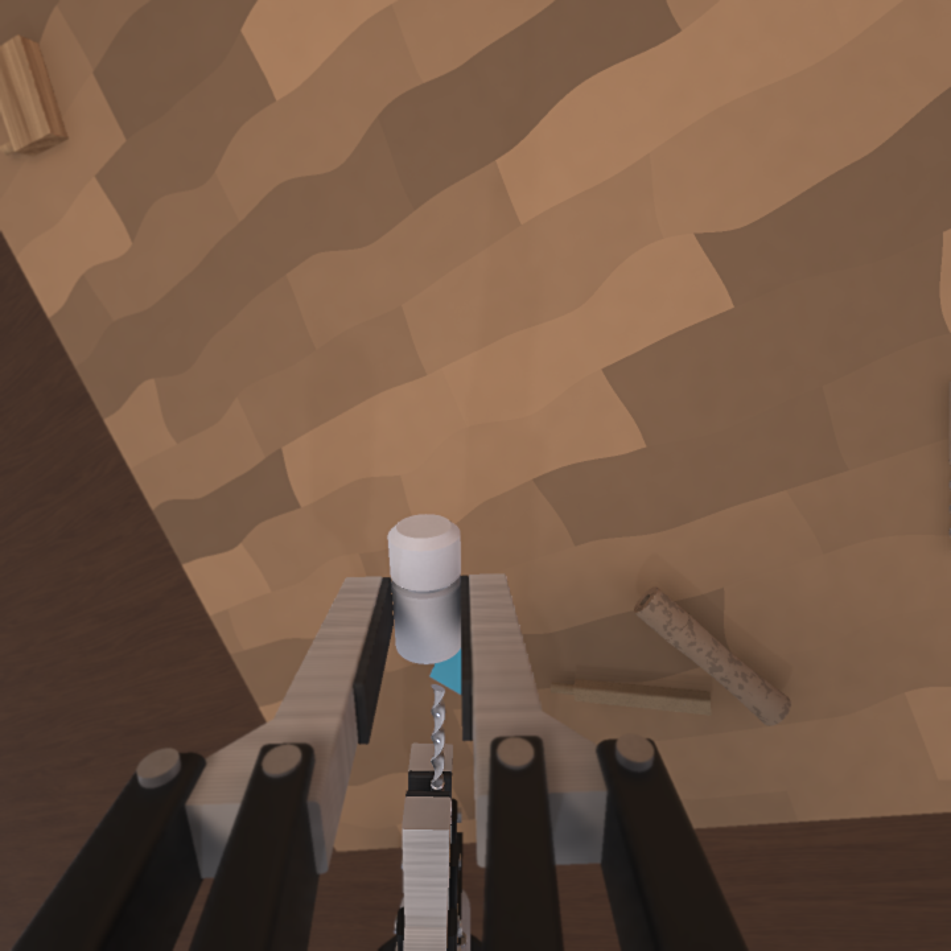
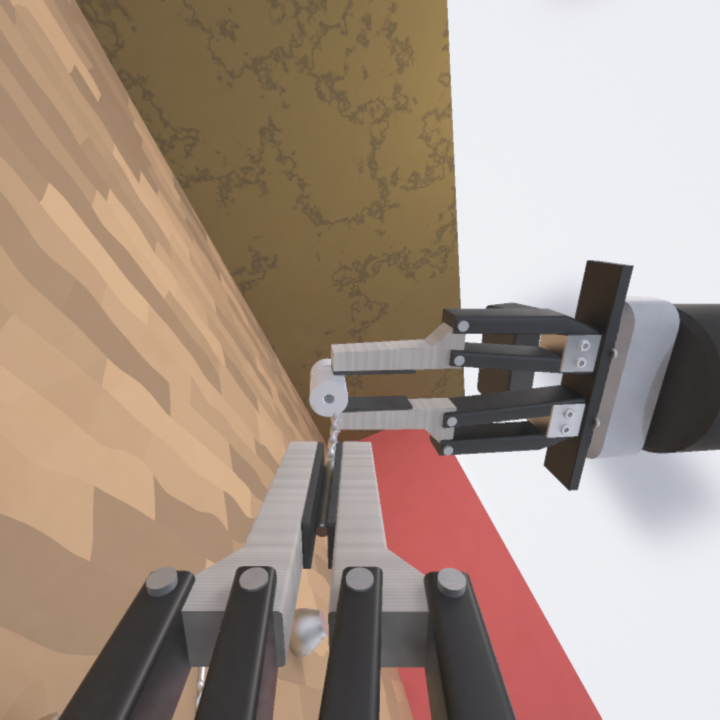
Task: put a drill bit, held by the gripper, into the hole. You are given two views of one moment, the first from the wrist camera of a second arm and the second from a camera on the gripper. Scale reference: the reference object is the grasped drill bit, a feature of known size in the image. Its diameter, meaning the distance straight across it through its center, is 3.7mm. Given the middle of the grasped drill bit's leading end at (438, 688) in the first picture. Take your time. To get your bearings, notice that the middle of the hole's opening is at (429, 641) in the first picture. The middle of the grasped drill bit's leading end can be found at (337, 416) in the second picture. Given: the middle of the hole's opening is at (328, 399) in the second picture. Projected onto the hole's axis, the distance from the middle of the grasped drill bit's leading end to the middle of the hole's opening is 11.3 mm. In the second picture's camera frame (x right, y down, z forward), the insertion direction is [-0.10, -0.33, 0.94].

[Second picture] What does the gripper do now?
Swing the drill bit's tail end 5.6° right and 2.9° to the far side, pivoting on its leading end. Move the drill bit 2.7 mm left and 2.0 mm to the near side. Then slide it straight in.
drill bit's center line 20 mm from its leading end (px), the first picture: (437, 744)
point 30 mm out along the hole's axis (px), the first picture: (433, 738)
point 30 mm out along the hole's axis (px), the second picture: (331, 436)
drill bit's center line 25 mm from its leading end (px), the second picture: (332, 448)
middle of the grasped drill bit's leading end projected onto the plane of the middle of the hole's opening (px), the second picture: (335, 403)
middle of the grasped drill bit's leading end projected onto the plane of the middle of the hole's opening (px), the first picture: (436, 649)
